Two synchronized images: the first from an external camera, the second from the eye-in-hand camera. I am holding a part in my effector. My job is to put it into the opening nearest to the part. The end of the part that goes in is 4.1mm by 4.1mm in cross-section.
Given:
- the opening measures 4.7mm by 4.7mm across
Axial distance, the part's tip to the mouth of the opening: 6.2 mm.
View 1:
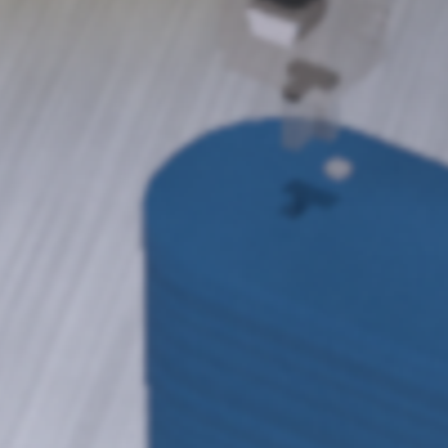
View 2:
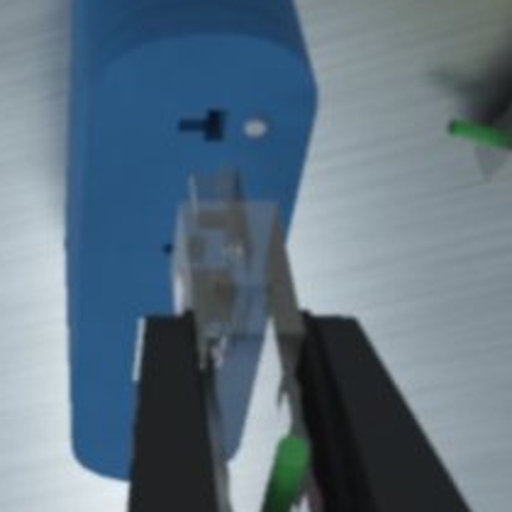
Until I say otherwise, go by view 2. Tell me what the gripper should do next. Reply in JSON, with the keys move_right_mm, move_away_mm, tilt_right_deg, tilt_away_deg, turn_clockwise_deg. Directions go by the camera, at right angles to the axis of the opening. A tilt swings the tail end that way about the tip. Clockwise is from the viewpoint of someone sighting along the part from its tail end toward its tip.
{"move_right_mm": -0.2, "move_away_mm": -0.1, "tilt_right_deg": 0, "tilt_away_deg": 0, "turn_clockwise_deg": 0}
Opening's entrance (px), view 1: [302, 201]
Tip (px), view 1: [304, 136]
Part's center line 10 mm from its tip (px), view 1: [304, 31]
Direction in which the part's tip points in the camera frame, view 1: [-0.02, 0.85, 0.53]
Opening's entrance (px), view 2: [202, 125]
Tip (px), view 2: [212, 175]
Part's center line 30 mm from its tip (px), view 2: [264, 496]
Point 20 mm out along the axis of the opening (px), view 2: [230, 304]
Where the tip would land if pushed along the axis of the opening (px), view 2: [204, 125]
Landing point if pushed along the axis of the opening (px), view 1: [303, 200]
